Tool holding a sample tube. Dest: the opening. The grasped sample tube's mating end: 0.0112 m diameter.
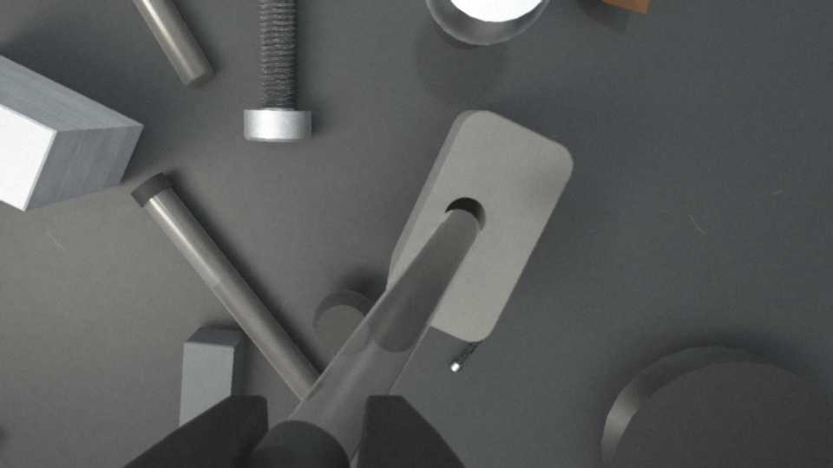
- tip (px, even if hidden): (460, 228)
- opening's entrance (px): (465, 218)
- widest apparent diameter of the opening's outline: 42 px
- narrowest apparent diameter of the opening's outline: 41 px
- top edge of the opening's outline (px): (465, 197)
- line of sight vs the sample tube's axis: 25°
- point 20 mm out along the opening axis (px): (470, 229)
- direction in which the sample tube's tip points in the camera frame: [0.29, -0.36, 0.89]
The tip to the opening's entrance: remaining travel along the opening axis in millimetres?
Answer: Can't tell exactly when looking along the axis: roughly 30 to 53 mm. A look from the side would help.
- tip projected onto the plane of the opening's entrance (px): (453, 209)
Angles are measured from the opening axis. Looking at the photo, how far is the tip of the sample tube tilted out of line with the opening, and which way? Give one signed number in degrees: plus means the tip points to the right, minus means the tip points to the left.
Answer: 17°
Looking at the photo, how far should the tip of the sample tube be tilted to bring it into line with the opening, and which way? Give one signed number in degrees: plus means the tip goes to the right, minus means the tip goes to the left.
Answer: -17°
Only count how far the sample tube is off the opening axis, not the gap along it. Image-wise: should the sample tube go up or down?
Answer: Down
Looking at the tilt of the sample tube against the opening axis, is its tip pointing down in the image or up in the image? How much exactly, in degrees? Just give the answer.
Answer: up, 12°
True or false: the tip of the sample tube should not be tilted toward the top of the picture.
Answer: True
